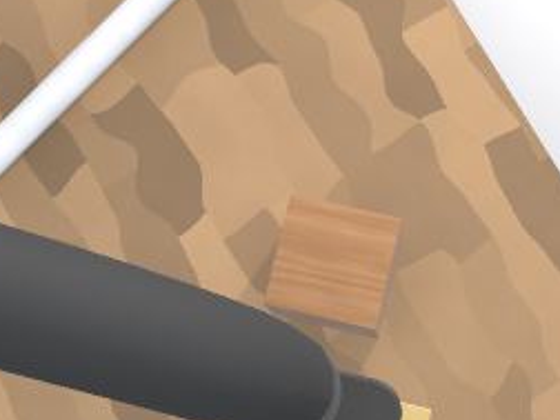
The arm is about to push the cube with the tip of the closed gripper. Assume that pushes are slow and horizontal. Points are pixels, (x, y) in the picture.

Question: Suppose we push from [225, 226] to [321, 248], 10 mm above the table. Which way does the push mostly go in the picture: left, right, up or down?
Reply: right

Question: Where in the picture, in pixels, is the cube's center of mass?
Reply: [335, 268]

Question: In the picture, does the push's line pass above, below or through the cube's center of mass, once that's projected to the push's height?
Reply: Above it

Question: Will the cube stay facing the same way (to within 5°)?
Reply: No
